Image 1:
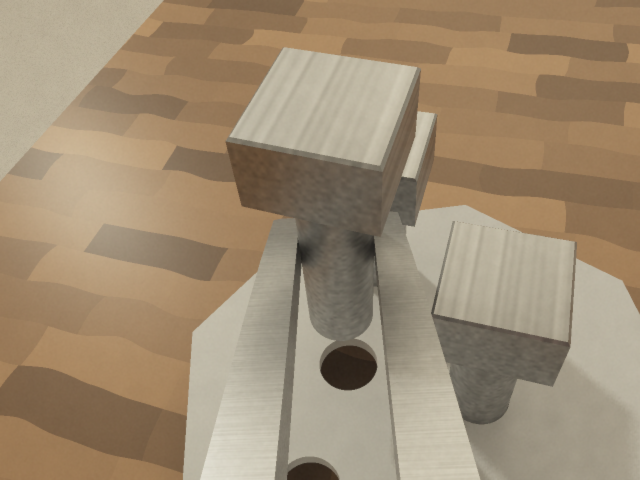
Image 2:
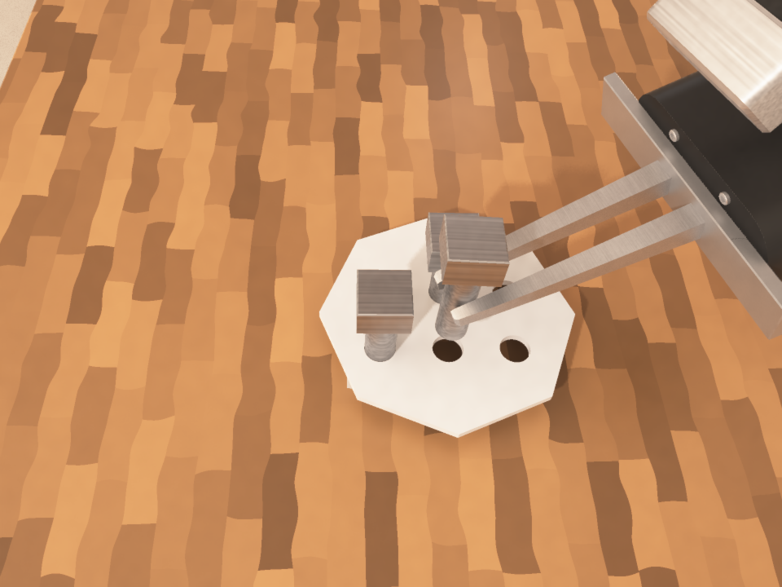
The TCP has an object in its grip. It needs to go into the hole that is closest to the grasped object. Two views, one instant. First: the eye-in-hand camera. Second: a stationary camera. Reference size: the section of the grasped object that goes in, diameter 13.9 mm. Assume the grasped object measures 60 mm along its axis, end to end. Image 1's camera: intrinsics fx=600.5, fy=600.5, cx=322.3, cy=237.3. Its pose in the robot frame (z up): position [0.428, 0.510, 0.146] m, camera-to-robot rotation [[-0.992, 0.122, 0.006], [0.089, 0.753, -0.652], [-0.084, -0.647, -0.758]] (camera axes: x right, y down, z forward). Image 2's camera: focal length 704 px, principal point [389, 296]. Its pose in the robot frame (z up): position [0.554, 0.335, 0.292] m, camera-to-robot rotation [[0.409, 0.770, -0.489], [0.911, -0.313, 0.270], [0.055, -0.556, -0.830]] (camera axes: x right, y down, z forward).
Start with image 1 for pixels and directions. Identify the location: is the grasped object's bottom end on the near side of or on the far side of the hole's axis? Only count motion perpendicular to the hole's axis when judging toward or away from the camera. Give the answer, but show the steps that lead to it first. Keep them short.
Image 1: lower end at [341, 317], hole at [348, 363]
Image 2: lower end at [450, 329], hole at [447, 348]
Let g be the gap along the axis, d the offset away from image 1's camera, and s the offset to the right in image 1
s ≈ -0.4 mm
In image 1 it looks 10.1 mm out along the axis: 0.48 g + 0.88 d = 10.1
In image 2 it looks 8.2 mm out along the axis: 0.51 g - 0.53 d + 0.68 s = 8.2
Solving: g = 18.2 mm, d = 1.5 mm
Final answer: Far side
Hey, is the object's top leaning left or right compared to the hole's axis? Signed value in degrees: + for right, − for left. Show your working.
Lower end at [341, 317]
50 mm back along its center line: [330, 153]
If it were straight, that would be at [322, 144]
The difference has a component of 7.4 px right
At about 6.37 px/mm, that's 7.4 / 6.37 = 1.2 mm
Its top leans asin(1.2 / 50) = 1° that way, so its lower end points left
Final answer: 1
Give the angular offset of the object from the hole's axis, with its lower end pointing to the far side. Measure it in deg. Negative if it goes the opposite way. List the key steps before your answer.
If it were straight, the object would be seen about 33° from end-on
It's seen about 31° from end-on
Its top leans 33 - 31 = 2° to the near side, so its lower end points to the far side
Final answer: 2
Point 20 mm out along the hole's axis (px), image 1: [343, 318]
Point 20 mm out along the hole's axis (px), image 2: [453, 325]
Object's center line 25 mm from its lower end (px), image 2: [460, 295]
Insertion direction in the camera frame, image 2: [-0.06, 0.56, 0.83]
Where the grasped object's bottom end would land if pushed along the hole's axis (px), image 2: [445, 350]
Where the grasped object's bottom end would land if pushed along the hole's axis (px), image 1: [345, 357]
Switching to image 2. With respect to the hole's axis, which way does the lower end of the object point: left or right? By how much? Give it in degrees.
1 degree left
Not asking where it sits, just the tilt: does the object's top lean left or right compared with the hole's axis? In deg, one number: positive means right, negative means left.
1
